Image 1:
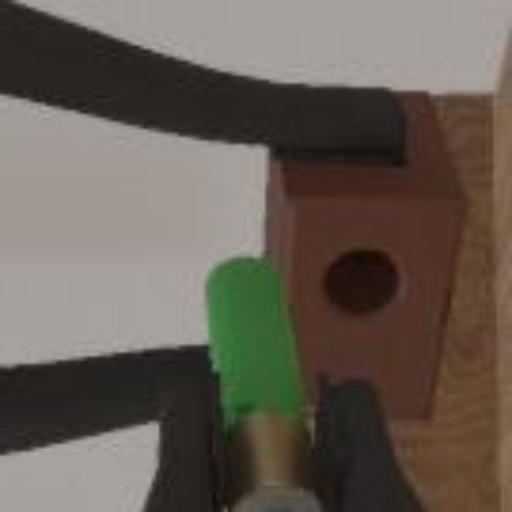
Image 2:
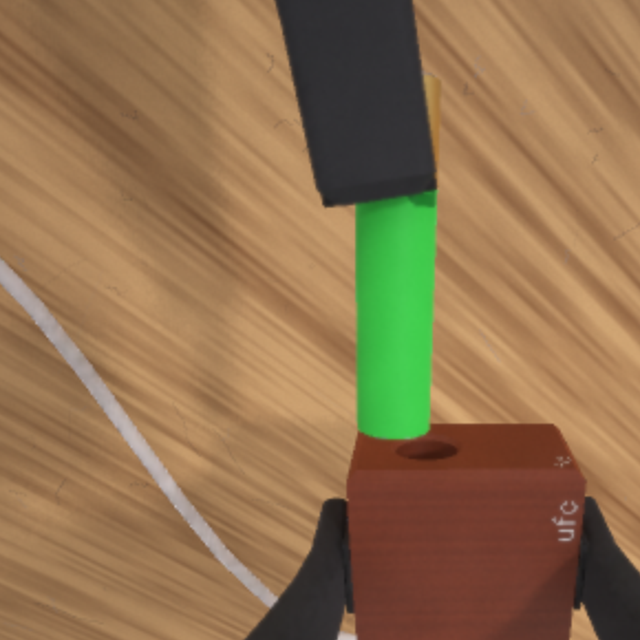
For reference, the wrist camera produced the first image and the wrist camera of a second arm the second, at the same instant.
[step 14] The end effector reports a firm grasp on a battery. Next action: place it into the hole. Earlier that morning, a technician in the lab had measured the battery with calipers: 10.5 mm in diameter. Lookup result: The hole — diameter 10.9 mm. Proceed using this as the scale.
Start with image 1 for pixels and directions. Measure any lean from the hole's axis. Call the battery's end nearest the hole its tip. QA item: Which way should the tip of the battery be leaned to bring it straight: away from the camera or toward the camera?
The tip should be leaned 3° away from the camera.
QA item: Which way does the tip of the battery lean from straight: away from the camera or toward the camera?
The tip leans 3° toward the camera.
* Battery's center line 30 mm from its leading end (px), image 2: (396, 203)
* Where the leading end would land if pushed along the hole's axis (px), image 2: (395, 488)
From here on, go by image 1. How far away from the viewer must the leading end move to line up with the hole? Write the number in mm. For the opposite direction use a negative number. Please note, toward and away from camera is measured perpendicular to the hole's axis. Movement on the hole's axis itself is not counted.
8.0
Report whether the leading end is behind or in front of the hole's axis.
In front
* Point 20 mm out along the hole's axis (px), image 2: (425, 329)
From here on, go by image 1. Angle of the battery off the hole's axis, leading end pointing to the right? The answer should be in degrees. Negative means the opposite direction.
-3
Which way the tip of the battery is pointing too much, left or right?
It points too much to the left.
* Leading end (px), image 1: (243, 287)
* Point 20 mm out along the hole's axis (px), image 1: (379, 366)
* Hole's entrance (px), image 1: (363, 285)
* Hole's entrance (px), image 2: (426, 446)
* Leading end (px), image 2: (393, 429)
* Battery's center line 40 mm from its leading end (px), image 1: (273, 494)
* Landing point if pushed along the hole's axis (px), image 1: (241, 252)
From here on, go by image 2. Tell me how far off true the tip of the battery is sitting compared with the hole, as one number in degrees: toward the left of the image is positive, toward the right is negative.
2°
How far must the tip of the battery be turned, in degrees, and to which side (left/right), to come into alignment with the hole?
2 degrees, right
